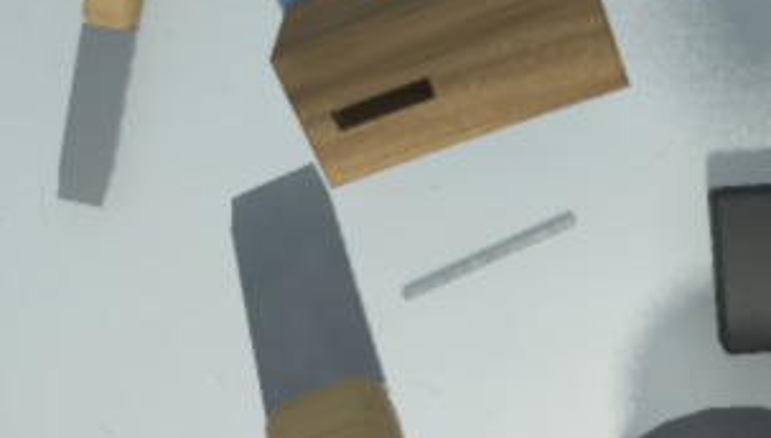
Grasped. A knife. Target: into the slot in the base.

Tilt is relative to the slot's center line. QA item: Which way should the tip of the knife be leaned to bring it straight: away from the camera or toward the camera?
The tip should be leaned 7° away from the camera.

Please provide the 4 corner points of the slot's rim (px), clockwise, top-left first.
(330, 112), (427, 77), (436, 97), (339, 132)

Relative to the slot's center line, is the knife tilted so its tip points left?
yes

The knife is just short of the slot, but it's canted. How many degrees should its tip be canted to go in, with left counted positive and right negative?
-14°

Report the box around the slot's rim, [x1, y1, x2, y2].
[330, 77, 436, 132]

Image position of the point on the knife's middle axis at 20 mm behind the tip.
(294, 268)

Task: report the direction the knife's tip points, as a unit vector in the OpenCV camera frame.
[-0.20, -0.73, 0.65]

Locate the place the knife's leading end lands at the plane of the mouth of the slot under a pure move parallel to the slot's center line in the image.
(283, 139)

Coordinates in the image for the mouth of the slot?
(383, 104)

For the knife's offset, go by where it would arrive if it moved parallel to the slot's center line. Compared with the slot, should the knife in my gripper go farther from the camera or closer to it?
It should go closer to the camera.

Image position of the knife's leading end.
(273, 182)

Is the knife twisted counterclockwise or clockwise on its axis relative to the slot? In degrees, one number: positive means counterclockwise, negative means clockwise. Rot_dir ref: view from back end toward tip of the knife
-1

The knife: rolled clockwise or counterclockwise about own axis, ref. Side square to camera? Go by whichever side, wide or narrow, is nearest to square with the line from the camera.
counterclockwise
